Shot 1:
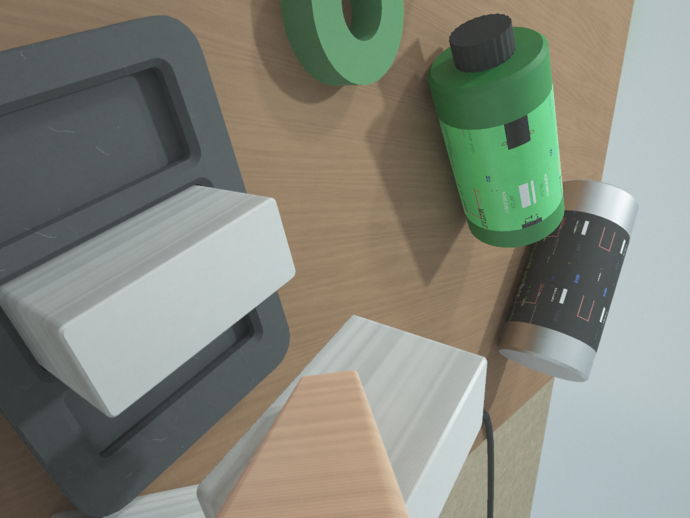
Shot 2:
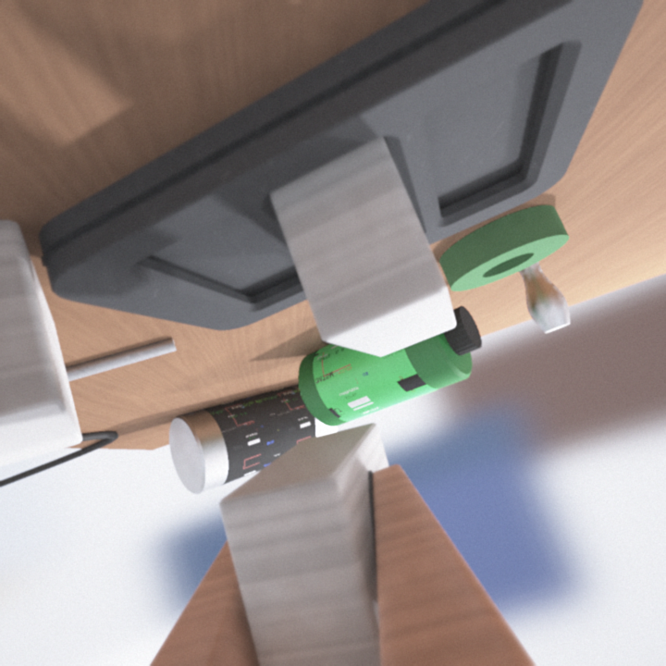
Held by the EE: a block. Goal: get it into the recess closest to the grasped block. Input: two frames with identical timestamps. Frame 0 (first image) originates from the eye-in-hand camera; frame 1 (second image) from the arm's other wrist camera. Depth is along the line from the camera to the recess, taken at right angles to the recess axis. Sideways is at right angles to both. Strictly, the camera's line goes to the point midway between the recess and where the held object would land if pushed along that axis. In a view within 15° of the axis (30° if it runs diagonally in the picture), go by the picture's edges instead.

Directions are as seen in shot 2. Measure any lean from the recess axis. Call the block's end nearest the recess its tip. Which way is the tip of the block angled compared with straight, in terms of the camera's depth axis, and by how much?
Toward the camera, 7°

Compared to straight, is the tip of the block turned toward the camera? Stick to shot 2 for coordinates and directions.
Yes

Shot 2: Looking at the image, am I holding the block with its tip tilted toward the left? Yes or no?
No

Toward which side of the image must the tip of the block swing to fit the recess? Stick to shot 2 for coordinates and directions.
Left

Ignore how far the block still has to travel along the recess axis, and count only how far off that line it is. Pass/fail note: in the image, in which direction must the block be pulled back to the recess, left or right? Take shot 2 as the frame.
Left

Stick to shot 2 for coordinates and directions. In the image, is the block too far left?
No
